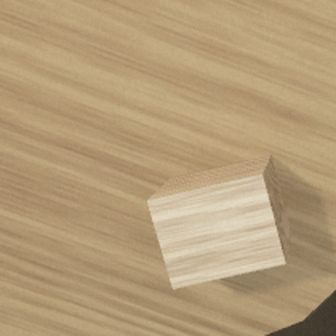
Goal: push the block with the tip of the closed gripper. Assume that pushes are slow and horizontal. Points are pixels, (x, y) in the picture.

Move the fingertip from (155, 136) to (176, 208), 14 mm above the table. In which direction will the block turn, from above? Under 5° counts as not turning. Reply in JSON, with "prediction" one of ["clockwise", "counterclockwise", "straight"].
{"prediction": "counterclockwise"}
